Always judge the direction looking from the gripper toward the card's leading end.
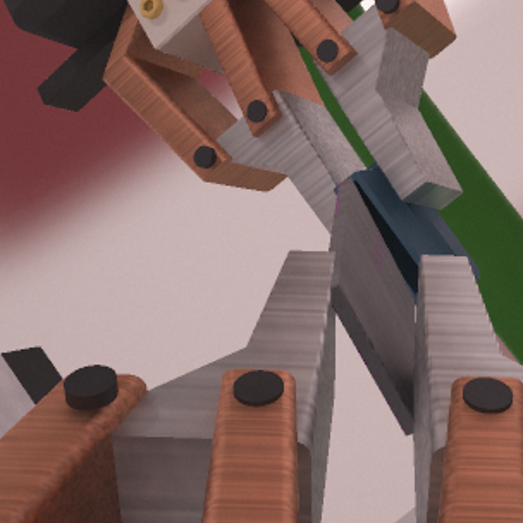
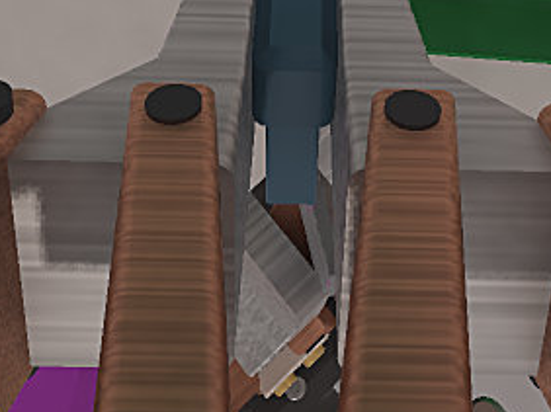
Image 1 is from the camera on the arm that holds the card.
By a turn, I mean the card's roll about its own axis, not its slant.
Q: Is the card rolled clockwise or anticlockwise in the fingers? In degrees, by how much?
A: 27° anticlockwise
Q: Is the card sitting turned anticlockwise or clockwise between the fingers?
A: Anticlockwise
